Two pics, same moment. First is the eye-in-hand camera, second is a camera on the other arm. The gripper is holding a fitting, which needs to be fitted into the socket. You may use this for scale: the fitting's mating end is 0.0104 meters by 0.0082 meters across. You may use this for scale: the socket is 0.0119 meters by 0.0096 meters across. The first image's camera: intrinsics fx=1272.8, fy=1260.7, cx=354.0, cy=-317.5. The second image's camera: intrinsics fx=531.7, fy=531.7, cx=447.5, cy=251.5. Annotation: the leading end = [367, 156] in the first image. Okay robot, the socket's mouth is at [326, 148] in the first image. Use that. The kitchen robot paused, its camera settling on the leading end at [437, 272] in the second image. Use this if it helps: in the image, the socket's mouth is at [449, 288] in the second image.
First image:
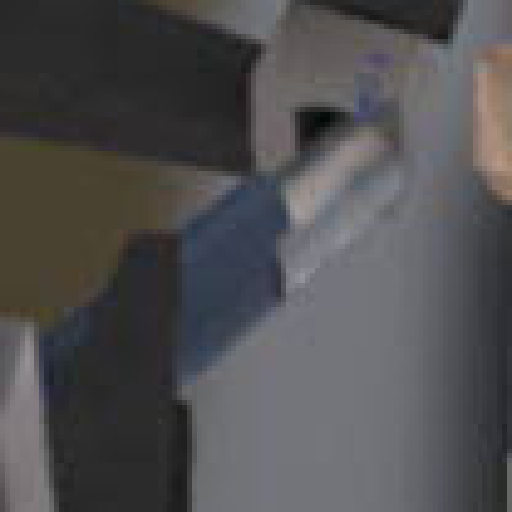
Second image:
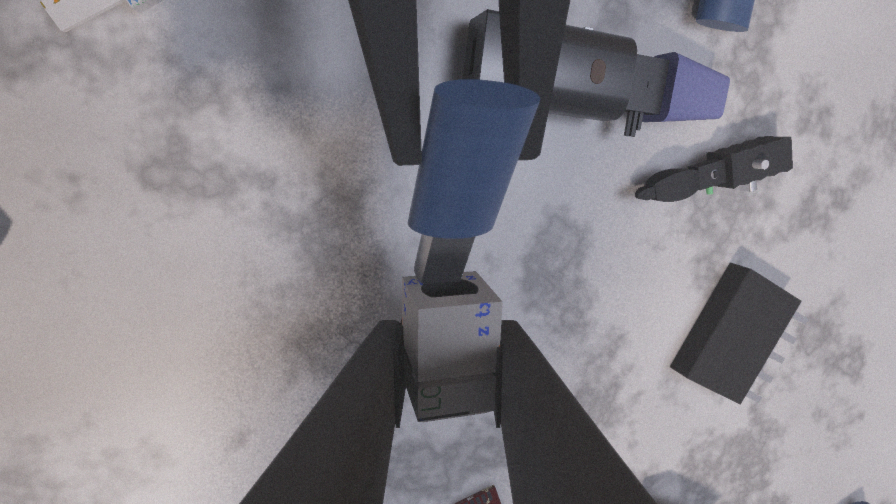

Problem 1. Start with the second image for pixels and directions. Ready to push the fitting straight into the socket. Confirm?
Not yet. Swing the fitting's tail end 10 deg to the left and 28 deg away from the viewer, pivoting on its leading end. Move the fitting 2.6 mm to the right and 4.6 mm toward the viewer. Then slide it straight in.
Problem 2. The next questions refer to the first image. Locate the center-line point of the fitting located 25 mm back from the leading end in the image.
[194, 300]
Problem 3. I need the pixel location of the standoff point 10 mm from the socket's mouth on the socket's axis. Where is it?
[303, 213]
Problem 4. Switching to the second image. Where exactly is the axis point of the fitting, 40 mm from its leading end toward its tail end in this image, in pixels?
[483, 111]
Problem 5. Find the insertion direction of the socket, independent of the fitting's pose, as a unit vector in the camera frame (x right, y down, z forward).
[-0.02, 0.94, 0.33]
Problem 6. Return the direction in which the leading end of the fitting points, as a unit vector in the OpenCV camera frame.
[-0.20, 0.66, 0.72]
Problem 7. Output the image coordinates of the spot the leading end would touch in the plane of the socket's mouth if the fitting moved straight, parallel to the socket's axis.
[437, 279]
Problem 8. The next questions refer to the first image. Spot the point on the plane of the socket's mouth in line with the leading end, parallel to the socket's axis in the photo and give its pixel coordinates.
[371, 146]
